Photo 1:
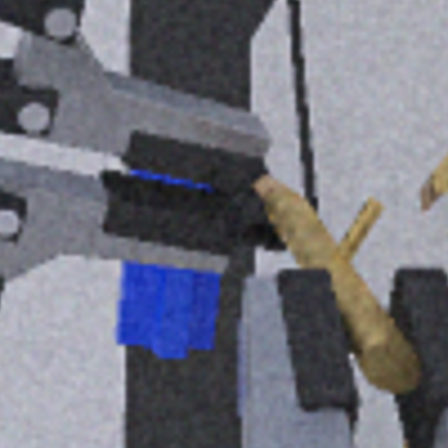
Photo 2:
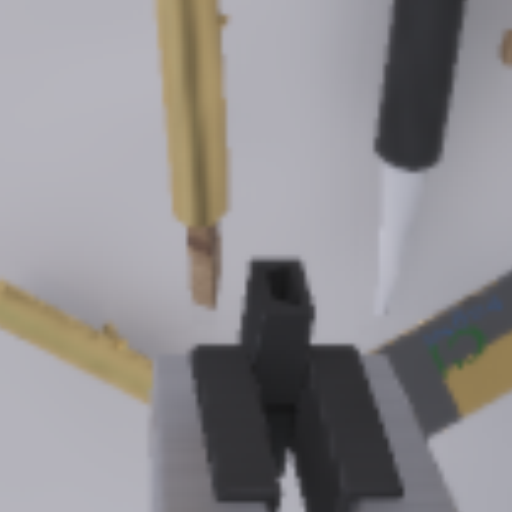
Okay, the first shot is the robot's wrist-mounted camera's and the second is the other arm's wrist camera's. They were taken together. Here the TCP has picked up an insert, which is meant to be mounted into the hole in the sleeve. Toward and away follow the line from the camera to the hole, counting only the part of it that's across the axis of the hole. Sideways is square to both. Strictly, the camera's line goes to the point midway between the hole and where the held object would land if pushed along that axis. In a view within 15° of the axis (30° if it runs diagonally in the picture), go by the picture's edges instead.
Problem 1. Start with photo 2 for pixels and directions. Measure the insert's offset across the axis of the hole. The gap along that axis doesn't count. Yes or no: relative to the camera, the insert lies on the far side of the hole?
No

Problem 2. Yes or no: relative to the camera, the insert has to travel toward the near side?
No

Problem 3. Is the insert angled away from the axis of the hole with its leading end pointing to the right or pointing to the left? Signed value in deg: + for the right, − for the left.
+7.3

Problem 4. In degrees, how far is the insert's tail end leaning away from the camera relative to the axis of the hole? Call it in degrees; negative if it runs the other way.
-5.5

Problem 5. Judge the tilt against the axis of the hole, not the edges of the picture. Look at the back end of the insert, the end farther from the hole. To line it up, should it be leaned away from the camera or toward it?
Away

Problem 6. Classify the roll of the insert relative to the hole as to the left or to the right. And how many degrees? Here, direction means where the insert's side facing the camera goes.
Hard to tell from this view: somewhere between 29.0° left and 0.0°. I'd look again from closer, or from another side.

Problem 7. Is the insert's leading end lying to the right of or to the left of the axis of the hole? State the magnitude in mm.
Left, 7 mm

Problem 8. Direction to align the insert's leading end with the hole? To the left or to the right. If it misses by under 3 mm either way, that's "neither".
Right
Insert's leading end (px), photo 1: x=273, y=187
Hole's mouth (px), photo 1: x=263, y=233
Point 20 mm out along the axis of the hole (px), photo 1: x=290, y=297
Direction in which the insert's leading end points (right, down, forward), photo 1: [-0.05, -0.34, 0.94]
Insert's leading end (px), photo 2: x=206, y=289
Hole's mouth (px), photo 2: x=282, y=285
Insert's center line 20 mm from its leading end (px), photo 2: x=196, y=124
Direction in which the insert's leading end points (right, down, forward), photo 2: [0.14, 0.72, 0.68]
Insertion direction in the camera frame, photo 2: [0.00, 0.77, 0.64]
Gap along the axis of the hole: 0 mm
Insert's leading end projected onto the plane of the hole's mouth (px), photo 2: x=205, y=292
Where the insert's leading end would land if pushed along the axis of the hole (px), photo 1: x=273, y=186

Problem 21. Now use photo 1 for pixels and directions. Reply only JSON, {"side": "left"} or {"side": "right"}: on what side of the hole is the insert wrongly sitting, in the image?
{"side": "right"}

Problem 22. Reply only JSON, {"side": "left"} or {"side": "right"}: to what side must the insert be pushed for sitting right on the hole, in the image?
{"side": "left"}
